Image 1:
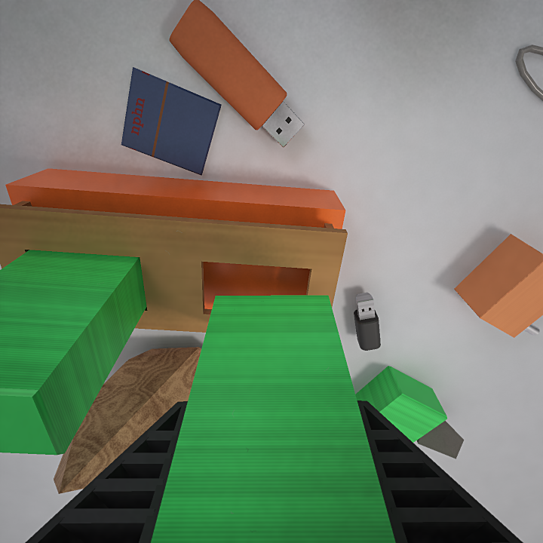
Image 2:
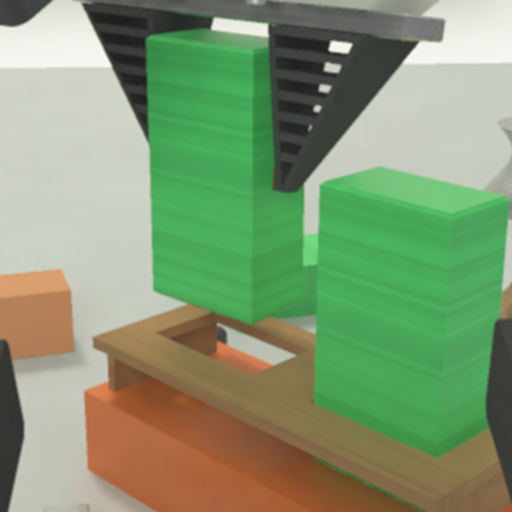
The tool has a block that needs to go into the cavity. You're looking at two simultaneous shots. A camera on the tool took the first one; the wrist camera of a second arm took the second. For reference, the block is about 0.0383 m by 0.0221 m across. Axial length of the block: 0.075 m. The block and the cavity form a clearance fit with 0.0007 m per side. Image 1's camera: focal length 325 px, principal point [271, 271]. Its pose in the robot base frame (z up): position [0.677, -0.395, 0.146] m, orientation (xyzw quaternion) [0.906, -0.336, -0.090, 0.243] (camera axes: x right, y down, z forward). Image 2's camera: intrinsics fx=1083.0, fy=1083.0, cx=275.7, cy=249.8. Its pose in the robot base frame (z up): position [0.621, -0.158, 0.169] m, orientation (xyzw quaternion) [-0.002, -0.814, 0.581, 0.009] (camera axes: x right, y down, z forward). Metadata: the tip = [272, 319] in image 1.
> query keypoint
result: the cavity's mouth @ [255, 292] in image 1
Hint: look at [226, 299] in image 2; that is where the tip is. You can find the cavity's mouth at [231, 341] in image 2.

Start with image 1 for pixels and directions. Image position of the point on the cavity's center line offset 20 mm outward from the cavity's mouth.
[252, 326]
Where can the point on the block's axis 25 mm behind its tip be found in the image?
[272, 373]
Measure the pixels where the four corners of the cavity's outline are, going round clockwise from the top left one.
[201, 261], [311, 268], [303, 320], [203, 314]
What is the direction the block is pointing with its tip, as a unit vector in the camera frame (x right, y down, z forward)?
[0.00, -0.50, 0.87]
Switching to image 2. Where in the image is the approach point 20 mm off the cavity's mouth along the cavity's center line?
[231, 275]
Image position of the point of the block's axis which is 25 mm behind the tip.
[226, 216]
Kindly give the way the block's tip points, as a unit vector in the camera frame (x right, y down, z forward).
[-0.01, 0.95, 0.32]
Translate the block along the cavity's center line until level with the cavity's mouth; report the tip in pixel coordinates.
[226, 330]
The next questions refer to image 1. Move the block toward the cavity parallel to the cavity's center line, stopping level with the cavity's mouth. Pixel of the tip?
[272, 303]
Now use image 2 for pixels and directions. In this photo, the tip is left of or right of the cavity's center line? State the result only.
Left
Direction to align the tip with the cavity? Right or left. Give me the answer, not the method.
Right
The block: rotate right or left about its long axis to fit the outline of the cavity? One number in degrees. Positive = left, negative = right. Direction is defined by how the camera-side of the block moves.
5
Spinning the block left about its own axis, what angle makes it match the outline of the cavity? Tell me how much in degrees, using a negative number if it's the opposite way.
5
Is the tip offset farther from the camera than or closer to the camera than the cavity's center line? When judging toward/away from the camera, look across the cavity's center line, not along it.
Farther
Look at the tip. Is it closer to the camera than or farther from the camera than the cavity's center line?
Farther
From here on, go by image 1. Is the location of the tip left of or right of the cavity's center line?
Right
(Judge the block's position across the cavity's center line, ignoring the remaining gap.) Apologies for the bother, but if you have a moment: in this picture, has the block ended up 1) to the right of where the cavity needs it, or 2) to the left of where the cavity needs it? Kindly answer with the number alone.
1
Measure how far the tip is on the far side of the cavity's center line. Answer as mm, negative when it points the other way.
5
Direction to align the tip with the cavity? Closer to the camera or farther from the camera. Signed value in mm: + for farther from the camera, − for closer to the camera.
-5
